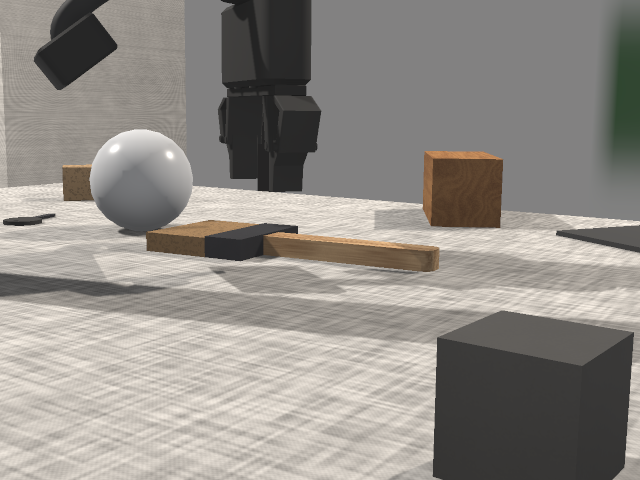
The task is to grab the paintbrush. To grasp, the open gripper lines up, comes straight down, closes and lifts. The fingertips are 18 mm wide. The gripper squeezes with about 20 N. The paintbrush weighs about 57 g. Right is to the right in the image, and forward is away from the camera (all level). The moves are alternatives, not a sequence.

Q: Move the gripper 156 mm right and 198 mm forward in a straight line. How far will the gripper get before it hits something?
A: About 205 mm

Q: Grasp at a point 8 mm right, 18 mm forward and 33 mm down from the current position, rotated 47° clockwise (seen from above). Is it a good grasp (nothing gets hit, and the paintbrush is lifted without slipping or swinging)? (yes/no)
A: no

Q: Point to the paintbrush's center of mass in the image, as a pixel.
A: [263, 242]

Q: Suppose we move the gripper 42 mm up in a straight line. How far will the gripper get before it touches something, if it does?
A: All the way

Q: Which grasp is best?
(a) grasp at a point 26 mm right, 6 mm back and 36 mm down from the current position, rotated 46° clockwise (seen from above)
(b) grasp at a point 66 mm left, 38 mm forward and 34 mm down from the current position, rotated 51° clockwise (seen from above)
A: (a)

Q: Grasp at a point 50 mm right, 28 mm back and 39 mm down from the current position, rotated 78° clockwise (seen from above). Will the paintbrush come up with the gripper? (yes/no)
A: yes
